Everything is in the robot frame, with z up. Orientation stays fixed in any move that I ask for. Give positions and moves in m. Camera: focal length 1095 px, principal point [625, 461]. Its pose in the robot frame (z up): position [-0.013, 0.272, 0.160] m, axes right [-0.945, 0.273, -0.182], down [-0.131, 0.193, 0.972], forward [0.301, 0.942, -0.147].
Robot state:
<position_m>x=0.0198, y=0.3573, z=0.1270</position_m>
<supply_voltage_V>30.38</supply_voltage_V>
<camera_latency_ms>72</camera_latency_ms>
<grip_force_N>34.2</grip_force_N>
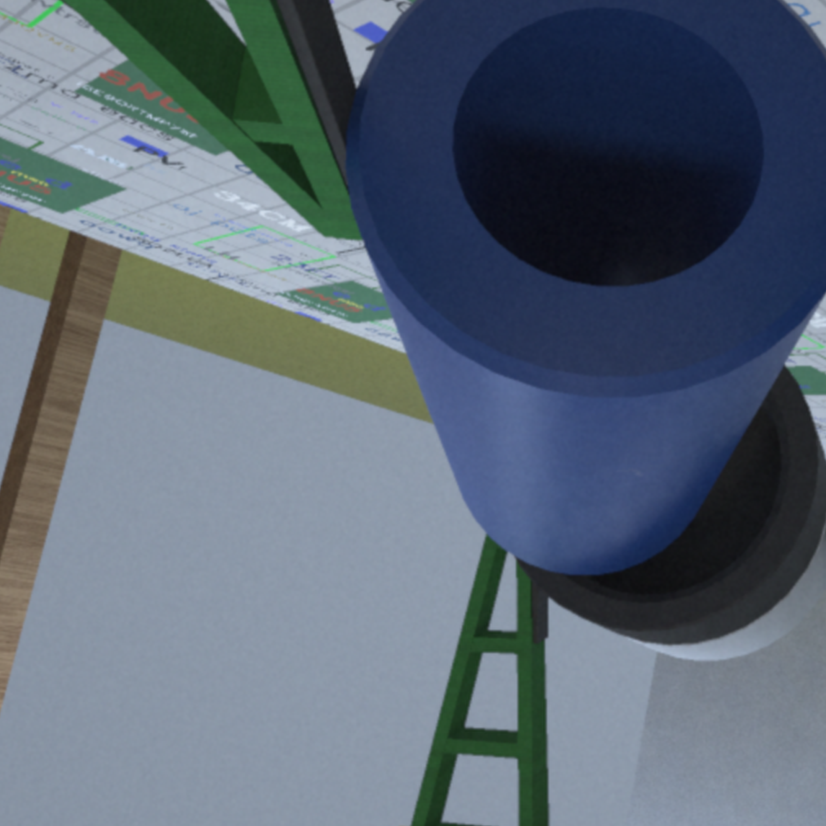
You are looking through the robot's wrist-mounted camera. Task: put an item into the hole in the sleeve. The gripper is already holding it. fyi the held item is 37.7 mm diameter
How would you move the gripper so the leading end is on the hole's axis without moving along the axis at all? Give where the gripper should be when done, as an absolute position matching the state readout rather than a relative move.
x=0.0118, y=0.3573, z=0.1267
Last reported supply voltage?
30.38 V
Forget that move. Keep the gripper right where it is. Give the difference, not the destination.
x=0.0000, y=0.0000, z=0.0000
